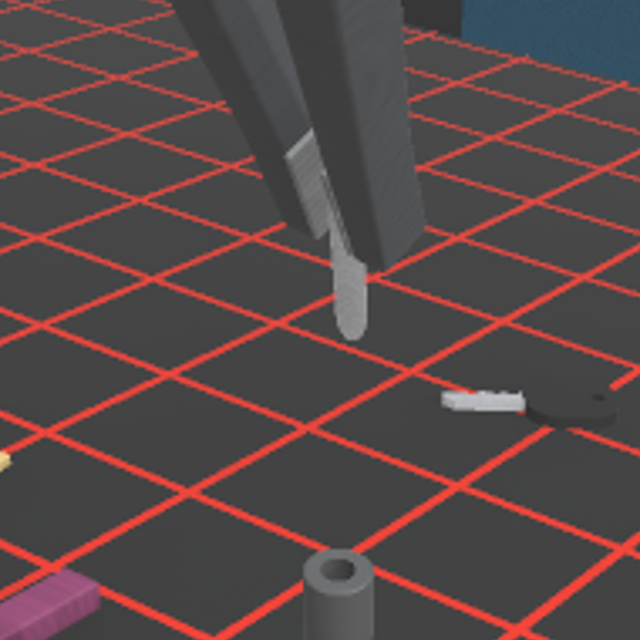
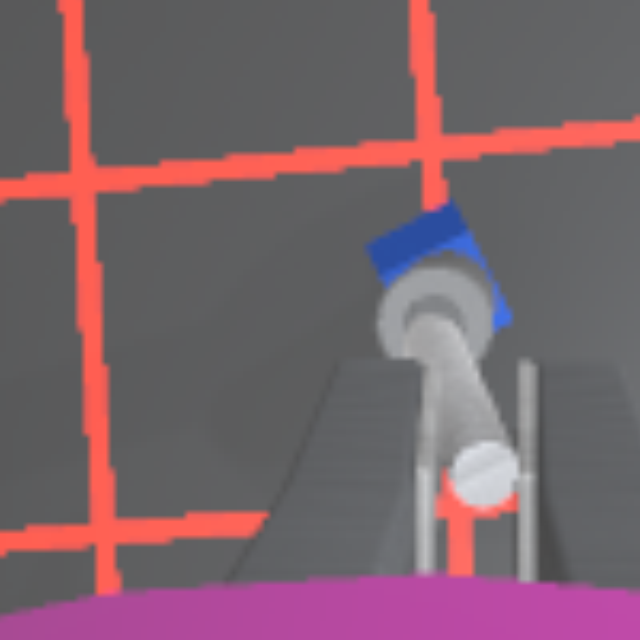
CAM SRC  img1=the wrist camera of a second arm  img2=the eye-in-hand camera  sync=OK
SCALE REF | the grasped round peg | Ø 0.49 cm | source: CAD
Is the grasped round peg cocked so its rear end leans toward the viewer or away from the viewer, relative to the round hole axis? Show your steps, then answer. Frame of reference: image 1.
If it were straight, the grasped round peg would be seen about 57° from end-on
It's seen about 39° from end-on
Its rear end leans 57 - 39 = 18° toward the viewer, so its tip points away from the viewer
Answer: Toward
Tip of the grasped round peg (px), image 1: (352, 332)
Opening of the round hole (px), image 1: (338, 569)
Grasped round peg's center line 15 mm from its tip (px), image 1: (348, 266)
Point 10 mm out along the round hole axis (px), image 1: (338, 524)
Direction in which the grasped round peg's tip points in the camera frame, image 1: [0.02, 0.43, 0.90]
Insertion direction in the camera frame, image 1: [-0.02, 0.69, 0.73]
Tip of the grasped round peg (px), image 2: (427, 333)
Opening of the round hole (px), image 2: (434, 323)
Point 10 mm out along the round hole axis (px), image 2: (431, 330)
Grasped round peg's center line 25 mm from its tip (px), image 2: (476, 451)
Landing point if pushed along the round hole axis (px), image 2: (444, 301)
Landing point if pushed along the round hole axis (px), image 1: (351, 566)
